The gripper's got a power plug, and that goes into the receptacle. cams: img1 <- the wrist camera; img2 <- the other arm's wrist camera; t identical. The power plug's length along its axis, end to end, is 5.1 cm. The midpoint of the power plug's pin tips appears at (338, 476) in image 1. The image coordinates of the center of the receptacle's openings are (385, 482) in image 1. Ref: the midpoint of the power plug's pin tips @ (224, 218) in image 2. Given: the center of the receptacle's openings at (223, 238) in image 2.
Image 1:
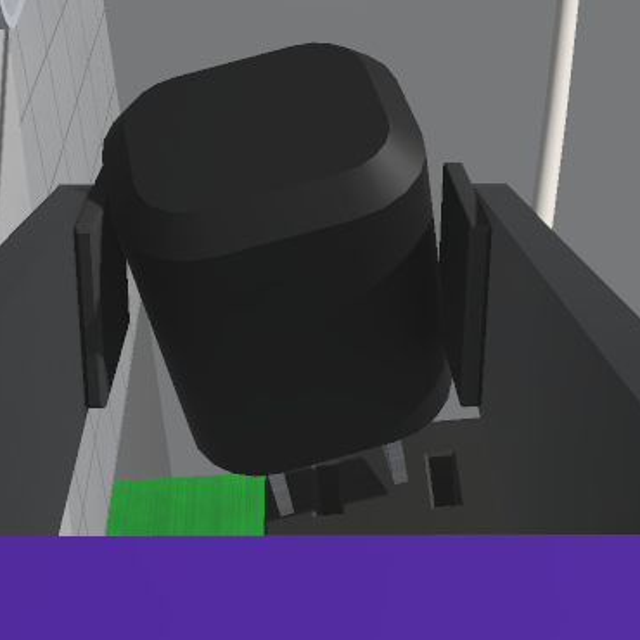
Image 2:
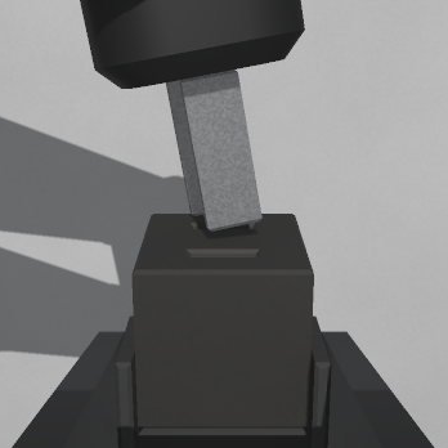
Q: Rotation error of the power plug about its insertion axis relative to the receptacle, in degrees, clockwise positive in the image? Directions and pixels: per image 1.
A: -11
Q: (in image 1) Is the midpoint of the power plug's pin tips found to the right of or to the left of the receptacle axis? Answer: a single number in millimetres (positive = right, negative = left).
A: -5
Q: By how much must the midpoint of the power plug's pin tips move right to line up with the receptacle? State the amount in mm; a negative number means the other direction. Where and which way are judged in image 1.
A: 5
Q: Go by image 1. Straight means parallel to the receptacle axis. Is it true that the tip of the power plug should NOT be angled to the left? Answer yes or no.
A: no
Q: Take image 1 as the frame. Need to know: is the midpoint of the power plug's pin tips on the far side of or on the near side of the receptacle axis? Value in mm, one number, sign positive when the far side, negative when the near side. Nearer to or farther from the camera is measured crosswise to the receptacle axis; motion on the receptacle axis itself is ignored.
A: 0
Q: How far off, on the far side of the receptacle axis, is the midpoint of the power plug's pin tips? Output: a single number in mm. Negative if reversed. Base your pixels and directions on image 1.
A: 0
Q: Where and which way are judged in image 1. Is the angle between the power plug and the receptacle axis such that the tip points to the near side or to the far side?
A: far side
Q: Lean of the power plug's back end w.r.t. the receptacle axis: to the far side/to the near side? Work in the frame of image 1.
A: near side
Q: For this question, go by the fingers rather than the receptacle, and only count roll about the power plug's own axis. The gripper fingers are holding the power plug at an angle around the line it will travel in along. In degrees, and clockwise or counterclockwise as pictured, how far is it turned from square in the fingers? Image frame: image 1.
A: 12 degrees, counterclockwise
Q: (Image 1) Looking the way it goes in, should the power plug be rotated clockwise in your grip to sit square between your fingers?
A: Yes
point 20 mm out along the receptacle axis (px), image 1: (371, 342)
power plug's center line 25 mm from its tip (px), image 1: (302, 329)
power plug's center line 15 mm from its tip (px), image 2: (202, 90)
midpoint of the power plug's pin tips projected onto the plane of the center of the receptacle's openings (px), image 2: (224, 228)
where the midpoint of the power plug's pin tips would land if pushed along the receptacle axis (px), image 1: (339, 484)
